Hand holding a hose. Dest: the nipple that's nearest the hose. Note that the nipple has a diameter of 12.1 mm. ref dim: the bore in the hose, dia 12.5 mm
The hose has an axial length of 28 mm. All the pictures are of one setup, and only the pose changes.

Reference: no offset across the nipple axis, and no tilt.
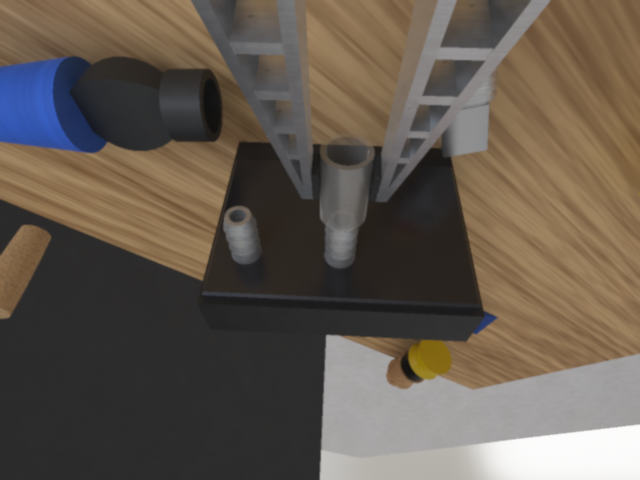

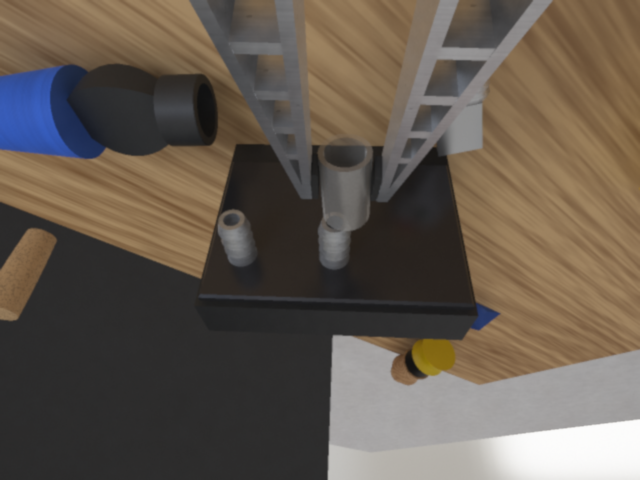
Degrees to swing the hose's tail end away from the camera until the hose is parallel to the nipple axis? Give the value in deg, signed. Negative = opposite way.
+1

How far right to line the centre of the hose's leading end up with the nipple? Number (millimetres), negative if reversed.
-4.0

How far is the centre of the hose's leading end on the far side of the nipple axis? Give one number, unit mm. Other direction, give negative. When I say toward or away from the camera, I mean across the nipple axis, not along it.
+0.2
